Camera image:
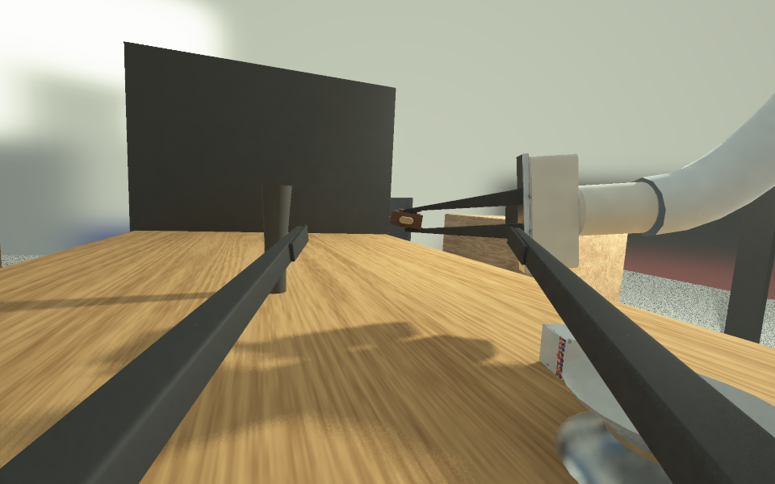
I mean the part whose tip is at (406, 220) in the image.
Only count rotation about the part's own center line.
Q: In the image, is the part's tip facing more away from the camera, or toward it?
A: toward
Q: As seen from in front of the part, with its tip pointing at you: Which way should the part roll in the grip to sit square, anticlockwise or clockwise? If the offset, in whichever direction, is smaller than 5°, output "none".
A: anticlockwise
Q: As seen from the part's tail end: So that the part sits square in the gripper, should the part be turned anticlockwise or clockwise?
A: clockwise
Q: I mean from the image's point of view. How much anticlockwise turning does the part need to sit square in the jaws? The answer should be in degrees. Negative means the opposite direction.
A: +12
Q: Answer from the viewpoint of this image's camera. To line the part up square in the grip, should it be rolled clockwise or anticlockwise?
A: anticlockwise
